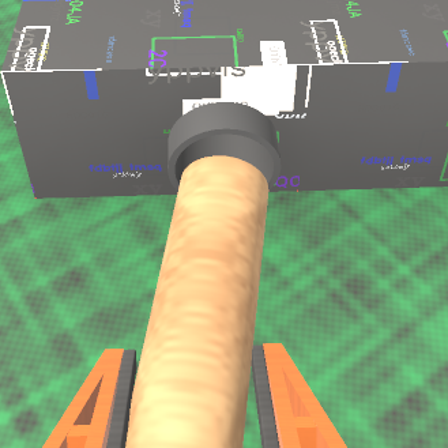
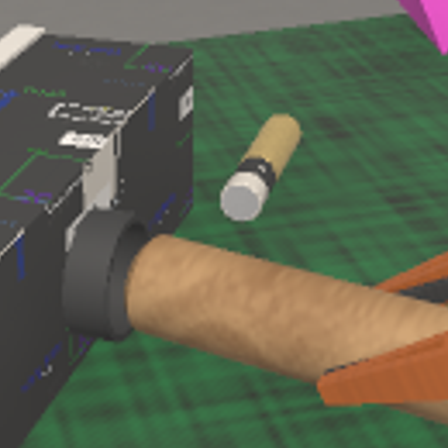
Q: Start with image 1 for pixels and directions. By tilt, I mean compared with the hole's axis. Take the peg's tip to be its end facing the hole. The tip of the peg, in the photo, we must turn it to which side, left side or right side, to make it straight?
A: left
